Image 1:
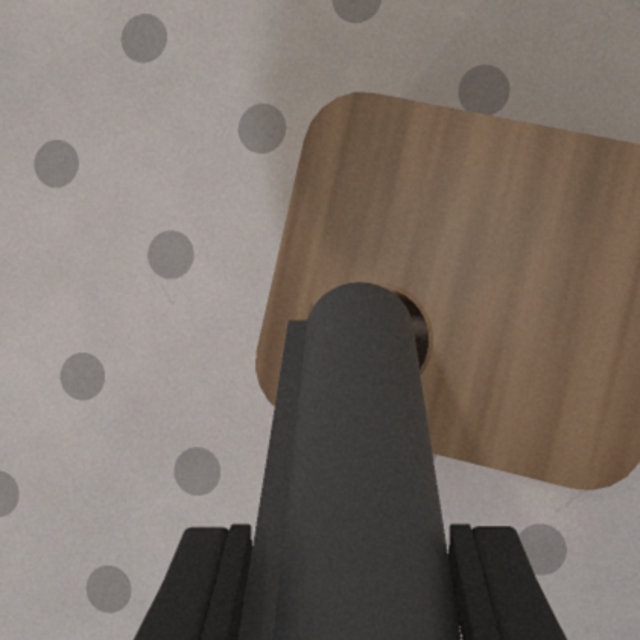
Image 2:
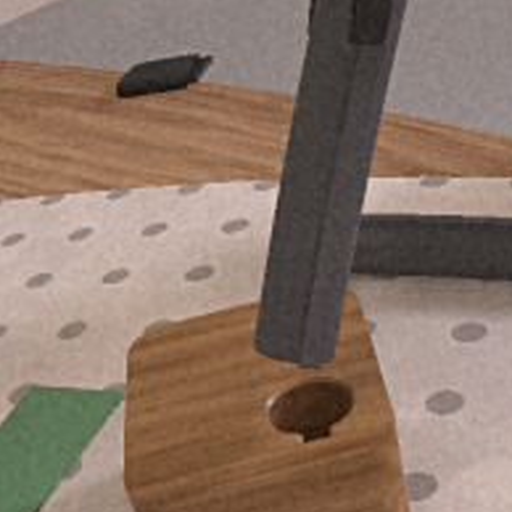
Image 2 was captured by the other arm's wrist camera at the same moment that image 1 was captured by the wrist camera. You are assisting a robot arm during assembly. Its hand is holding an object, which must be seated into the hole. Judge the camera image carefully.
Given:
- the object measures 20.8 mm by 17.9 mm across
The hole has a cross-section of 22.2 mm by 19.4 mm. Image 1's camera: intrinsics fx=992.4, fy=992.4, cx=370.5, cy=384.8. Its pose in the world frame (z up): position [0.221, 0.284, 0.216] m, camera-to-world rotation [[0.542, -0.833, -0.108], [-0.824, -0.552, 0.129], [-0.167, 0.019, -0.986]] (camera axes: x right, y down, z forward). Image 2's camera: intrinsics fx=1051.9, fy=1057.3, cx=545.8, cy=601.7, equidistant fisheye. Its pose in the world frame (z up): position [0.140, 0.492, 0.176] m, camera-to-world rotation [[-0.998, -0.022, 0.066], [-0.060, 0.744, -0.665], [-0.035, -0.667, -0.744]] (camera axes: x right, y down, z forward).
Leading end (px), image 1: (359, 331)
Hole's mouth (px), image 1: (375, 339)
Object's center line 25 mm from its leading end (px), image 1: (360, 396)
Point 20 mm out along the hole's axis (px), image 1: (355, 336)
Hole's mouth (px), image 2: (309, 404)
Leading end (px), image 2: (293, 352)
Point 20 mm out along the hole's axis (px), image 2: (292, 330)
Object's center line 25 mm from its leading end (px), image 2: (313, 238)
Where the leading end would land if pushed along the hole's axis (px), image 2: (305, 406)
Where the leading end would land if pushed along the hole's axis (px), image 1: (374, 334)
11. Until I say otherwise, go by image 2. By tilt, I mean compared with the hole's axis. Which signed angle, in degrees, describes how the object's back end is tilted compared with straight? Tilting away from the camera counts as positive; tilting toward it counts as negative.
+16°
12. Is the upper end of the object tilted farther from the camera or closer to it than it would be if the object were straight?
farther
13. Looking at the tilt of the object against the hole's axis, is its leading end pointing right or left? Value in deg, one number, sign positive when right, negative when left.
-21
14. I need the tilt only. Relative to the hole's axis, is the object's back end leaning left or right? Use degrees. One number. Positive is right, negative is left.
+21
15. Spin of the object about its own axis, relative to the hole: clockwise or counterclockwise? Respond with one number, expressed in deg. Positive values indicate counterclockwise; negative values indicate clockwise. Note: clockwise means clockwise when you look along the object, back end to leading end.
+11
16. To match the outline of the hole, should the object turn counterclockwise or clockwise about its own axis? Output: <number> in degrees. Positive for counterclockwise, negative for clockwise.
-11
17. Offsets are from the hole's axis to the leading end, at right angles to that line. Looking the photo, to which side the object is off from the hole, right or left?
Left
